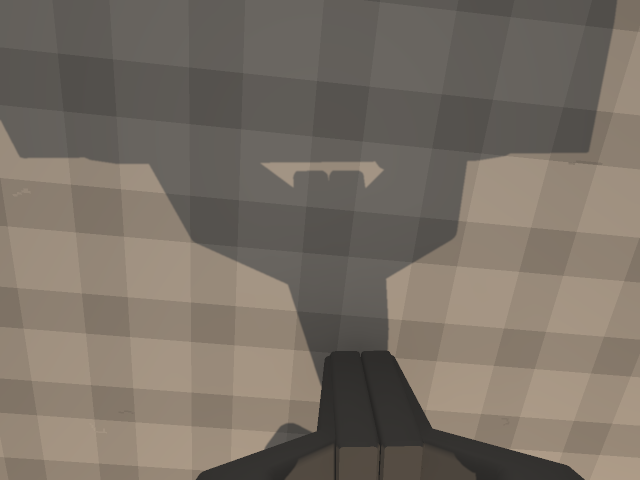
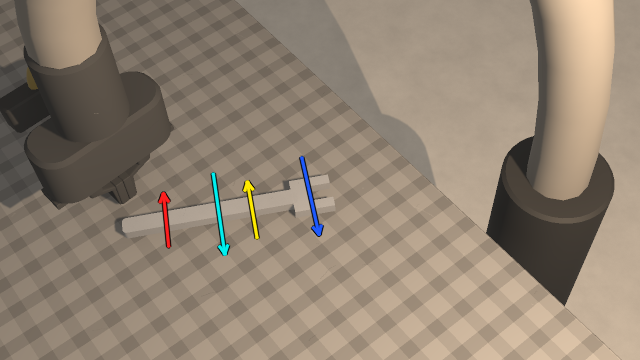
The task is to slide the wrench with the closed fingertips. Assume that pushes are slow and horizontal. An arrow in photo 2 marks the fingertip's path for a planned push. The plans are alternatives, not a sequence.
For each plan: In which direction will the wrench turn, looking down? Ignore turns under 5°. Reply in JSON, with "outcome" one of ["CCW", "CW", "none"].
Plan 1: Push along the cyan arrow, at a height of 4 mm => {"outcome": "CCW"}
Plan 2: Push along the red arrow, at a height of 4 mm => {"outcome": "CW"}
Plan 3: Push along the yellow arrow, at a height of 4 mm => {"outcome": "CCW"}
